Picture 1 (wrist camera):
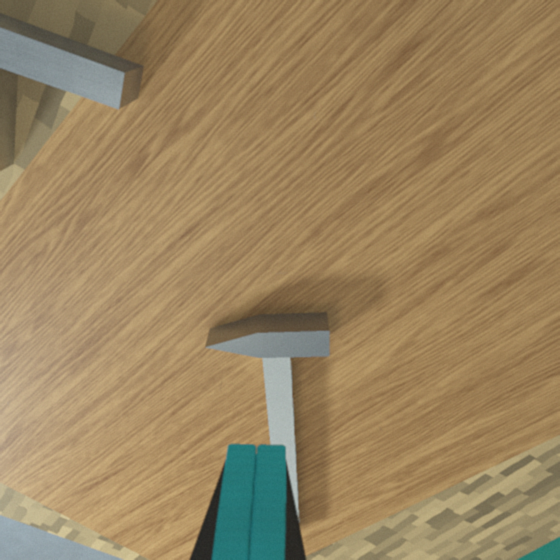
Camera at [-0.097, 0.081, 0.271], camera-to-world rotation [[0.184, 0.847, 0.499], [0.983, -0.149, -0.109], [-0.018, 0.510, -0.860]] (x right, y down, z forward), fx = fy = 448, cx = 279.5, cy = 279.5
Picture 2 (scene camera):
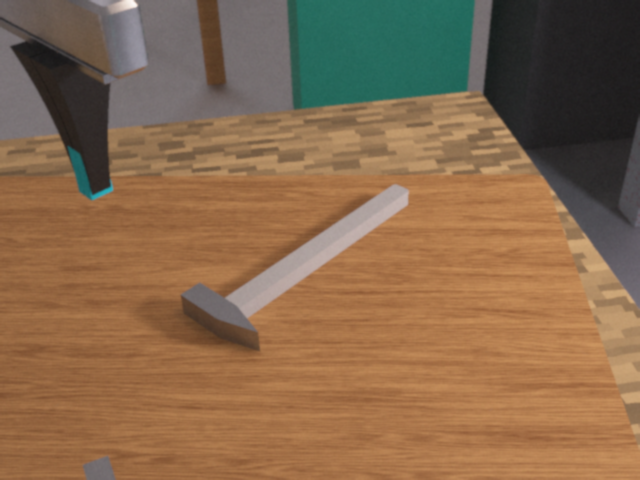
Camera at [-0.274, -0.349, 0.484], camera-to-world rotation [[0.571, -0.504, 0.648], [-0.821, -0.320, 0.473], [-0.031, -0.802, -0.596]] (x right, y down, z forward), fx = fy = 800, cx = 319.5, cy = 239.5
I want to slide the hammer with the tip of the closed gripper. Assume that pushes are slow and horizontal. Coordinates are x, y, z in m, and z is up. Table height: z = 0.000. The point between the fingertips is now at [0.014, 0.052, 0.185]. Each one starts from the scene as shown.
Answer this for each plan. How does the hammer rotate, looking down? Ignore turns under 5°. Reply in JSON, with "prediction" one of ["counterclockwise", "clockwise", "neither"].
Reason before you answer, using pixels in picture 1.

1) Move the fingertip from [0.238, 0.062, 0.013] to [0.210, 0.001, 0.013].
Center of mass: [280, 357]
Path: [334, 457] to [259, 443]
Looking along the push, its line passes 0.095 m left of the center of mass.
Pushing on the left turns it clockwise.
Answer: {"prediction": "clockwise"}

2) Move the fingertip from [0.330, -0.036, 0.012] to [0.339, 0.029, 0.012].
Center of mass: [280, 357]
Path: [247, 527] to [313, 526]
Looking along the push, its line passes 0.217 m right of the center of mass.
Pushing on the right turns it counterclockwise.
Answer: {"prediction": "counterclockwise"}

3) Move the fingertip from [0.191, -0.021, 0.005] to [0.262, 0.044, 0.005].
Center of mass: [280, 357]
Path: [229, 424] to [317, 469]
Looking along the push, its line passes 0.089 m right of the center of mass.
Pushing on the right turns it counterclockwise.
Answer: {"prediction": "counterclockwise"}

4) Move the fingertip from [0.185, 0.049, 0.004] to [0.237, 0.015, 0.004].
Center of mass: [280, 357]
Path: [310, 408] to [281, 454]
Looking along the push, its line passes 0.047 m left of the center of mass.
Pushing on the left turns it clockwise.
Answer: {"prediction": "clockwise"}

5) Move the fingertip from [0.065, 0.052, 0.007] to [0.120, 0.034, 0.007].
Center of mass: [280, 357]
Path: [288, 289] to [278, 353]
Looking along the push, its line passes 0.002 m right of the center of mass.
That leaves almost no lever to turn it.
Answer: {"prediction": "neither"}

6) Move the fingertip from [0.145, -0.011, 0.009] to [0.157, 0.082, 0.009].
Center of mass: [280, 357]
Path: [227, 386] to [347, 383]
Looking along the push, its line passes 0.030 m right of the center of mass.
Pushing on the right turns it counterclockwise.
Answer: {"prediction": "counterclockwise"}
